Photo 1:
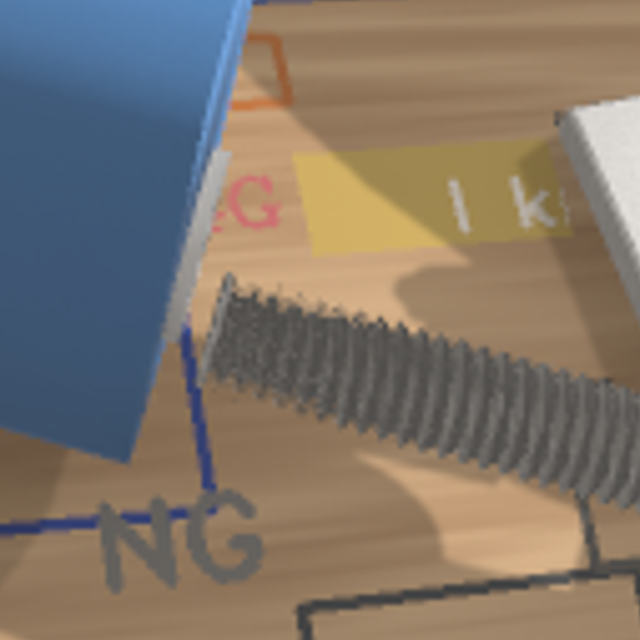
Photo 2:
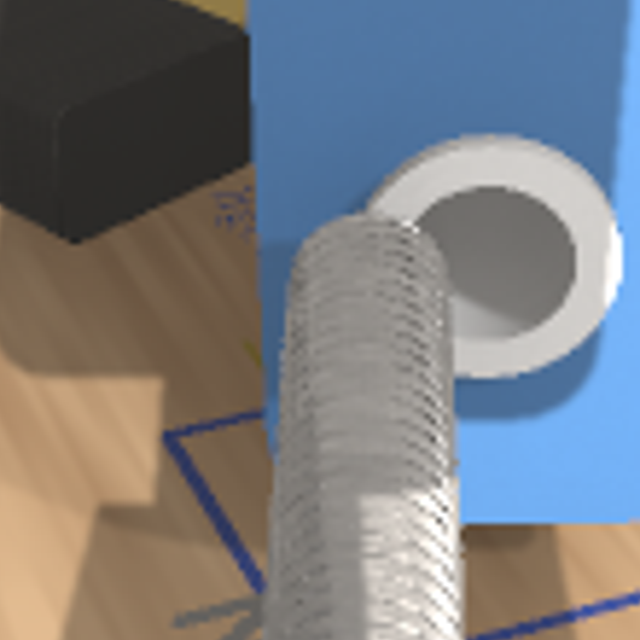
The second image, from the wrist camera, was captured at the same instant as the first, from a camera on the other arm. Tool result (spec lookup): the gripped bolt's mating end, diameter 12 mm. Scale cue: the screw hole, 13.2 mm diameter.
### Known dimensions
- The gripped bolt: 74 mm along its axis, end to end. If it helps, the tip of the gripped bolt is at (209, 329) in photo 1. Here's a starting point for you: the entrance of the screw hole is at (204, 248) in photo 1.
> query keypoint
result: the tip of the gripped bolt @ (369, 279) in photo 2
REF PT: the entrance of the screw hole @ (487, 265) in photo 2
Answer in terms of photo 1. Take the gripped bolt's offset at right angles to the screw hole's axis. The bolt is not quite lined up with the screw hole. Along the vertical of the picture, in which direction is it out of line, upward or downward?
Downward
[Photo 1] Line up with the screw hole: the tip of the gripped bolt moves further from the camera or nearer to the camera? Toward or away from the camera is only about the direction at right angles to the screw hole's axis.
further
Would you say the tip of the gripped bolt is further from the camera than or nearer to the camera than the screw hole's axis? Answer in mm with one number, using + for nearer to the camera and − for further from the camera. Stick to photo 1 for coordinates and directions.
4.5
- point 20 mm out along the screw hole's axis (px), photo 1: (398, 303)
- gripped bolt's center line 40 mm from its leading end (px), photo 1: (600, 441)
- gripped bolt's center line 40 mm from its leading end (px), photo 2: (363, 624)
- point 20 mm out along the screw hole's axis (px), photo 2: (497, 416)
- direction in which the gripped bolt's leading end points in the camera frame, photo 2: [0.03, -0.57, 0.82]
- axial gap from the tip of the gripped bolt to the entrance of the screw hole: 2.6 mm
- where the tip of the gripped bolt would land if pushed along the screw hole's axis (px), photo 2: (369, 262)
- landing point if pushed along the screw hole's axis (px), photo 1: (183, 321)
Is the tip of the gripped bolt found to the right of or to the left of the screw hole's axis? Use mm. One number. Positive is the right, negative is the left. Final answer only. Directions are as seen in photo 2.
-8.7
